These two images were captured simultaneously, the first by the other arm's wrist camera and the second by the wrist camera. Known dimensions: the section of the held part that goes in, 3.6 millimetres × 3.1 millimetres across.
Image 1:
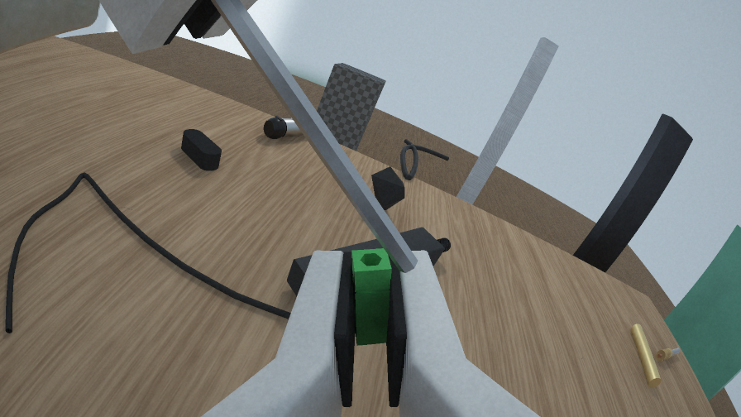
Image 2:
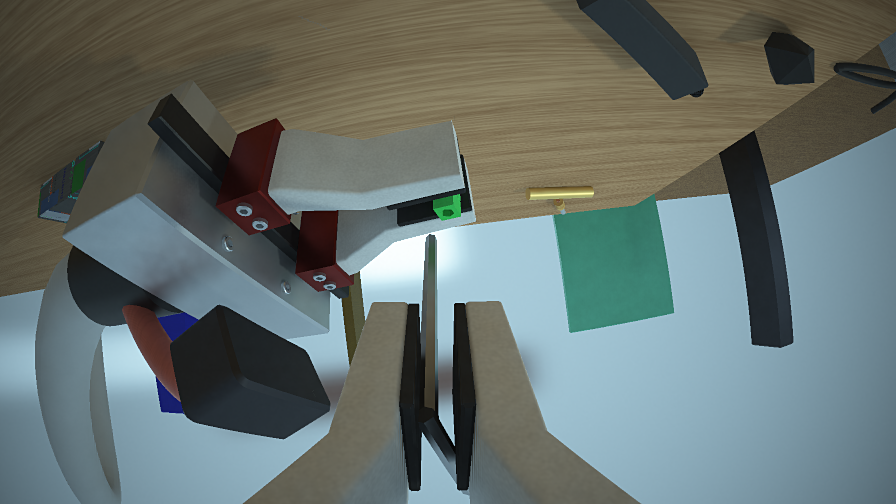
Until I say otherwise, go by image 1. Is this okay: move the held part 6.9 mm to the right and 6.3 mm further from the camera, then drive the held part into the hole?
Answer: No. That move goes the wrong way. Tilt the held part's back end 34° to the right and 7° nearer to the camera, pivoting on its tip. Twist it 3° anticlockwise, as seen from its back end. Shift the held part 6.9 mm to the left and 6.3 mm further from the camera. Then push it straight in.
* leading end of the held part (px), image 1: x=409, y=266
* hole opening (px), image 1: x=371, y=259
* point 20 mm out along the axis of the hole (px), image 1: x=372, y=162
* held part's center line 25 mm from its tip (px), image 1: x=322, y=140
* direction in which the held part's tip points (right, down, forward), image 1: [0.54, 0.78, 0.31]
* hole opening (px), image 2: x=447, y=212
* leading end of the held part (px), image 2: x=431, y=238
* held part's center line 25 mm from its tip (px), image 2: x=430, y=280
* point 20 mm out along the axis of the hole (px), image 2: x=448, y=273
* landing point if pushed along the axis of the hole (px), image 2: x=431, y=227
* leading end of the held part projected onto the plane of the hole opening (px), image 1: x=407, y=284
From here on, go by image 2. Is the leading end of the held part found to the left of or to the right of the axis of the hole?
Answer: left
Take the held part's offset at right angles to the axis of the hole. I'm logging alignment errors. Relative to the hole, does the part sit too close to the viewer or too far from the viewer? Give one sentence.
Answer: It sits too far from the viewer.
